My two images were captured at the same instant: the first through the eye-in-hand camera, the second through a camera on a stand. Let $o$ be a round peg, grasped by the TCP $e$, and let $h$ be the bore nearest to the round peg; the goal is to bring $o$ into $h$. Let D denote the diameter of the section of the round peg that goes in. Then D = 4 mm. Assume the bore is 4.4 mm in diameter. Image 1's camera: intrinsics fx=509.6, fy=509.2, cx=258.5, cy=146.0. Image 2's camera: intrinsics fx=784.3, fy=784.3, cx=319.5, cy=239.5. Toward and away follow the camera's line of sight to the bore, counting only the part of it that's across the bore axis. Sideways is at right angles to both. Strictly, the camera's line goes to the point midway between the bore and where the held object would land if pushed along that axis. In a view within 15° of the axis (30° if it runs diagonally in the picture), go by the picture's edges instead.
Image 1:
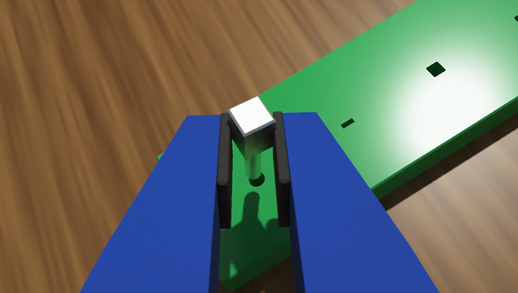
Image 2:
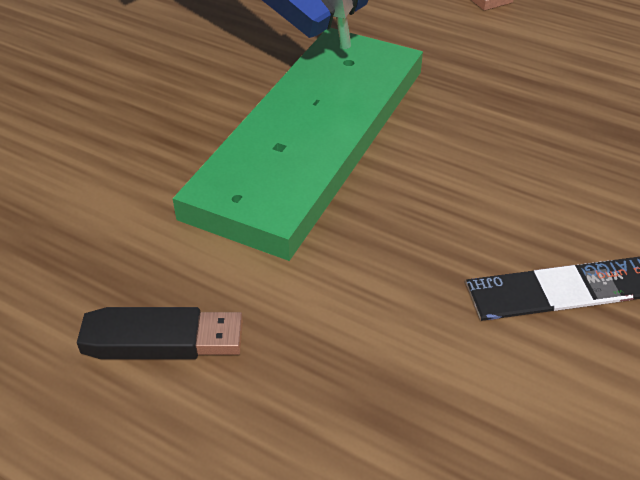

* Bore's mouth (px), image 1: [256, 179]
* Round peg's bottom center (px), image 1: [253, 172]
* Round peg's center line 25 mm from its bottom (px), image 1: [251, 120]
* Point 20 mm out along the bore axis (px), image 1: [239, 144]
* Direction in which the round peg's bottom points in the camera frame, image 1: [0.00, 0.48, 0.88]
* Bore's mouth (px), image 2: [348, 63]
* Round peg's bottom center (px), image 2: [346, 46]
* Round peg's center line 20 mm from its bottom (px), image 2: [339, 2]
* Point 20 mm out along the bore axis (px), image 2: [350, 16]
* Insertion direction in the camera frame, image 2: [0.00, 0.69, 0.72]
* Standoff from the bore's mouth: 7 mm
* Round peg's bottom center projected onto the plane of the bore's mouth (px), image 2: [345, 61]
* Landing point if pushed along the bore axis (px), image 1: [258, 183]
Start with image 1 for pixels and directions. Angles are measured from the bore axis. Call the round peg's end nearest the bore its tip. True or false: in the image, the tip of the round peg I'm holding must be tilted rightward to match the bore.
True
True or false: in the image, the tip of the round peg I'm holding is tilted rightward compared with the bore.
False
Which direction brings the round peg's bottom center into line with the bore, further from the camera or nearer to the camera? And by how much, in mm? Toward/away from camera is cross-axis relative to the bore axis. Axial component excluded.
Further, 1 mm
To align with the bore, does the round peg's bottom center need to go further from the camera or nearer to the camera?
Further
